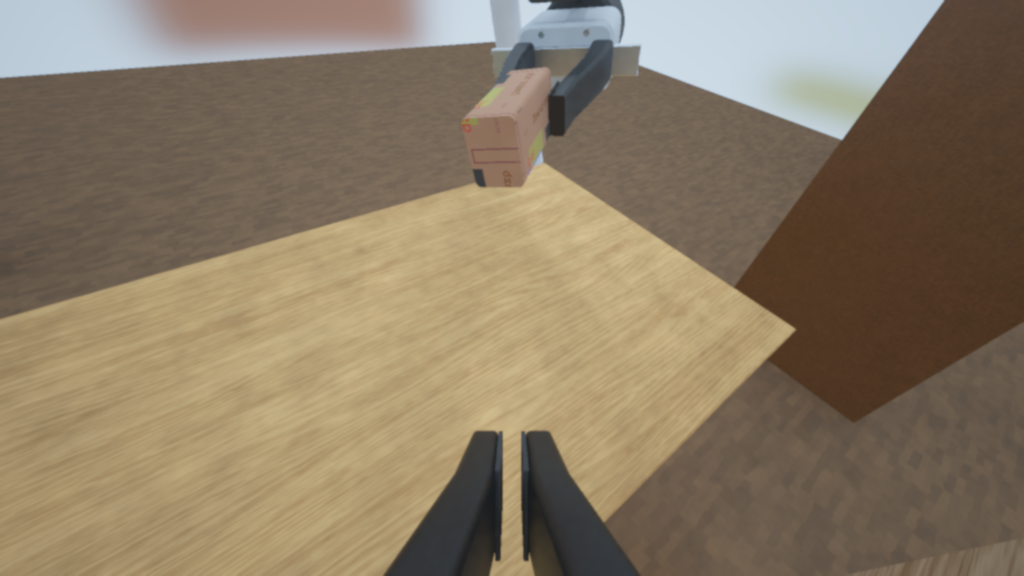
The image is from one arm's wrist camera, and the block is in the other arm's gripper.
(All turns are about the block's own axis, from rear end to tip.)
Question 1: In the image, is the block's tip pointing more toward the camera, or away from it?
toward
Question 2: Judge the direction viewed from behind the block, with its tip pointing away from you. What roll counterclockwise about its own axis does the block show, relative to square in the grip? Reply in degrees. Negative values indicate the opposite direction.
-4
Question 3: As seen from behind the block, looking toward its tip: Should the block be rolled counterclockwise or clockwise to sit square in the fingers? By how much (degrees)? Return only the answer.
4° counterclockwise
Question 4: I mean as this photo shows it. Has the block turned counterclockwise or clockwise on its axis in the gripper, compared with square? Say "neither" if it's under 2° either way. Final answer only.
counterclockwise
